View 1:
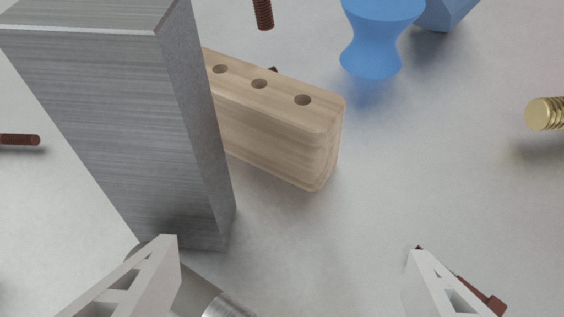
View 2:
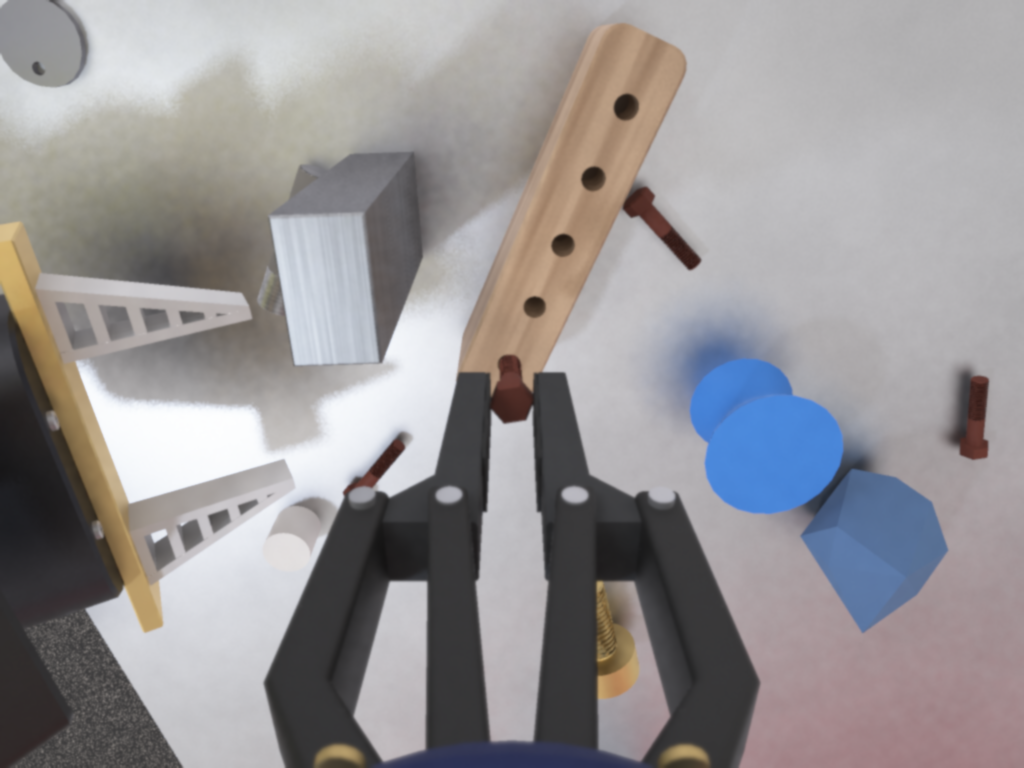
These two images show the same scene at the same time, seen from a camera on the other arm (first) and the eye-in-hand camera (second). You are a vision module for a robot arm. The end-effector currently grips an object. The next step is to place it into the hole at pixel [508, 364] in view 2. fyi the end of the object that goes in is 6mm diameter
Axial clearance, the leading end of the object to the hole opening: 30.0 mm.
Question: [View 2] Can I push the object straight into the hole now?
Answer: No. Tilt the object's tail end 7° away from the camera, pivoting on its leading end. Shift the object 0.6 mm left and 13.2 mm away from the camera. Then push it straight in.

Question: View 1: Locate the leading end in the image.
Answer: (266, 27)

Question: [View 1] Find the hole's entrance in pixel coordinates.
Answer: (302, 99)

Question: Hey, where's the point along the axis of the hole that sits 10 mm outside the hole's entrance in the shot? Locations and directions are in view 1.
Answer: (303, 79)

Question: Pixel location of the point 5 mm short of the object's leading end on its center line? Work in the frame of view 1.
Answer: (263, 12)

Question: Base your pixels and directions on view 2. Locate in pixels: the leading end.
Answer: (510, 364)

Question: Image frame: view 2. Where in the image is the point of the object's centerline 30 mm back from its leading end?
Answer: (511, 400)

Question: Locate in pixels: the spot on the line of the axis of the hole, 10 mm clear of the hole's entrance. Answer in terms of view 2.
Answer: (508, 377)

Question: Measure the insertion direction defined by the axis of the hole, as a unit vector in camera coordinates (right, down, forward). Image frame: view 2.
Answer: [-0.01, -0.42, 0.91]

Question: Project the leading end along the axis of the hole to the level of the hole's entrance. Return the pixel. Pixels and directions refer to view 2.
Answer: (510, 325)

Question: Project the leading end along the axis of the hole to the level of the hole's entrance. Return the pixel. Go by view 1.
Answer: (270, 96)
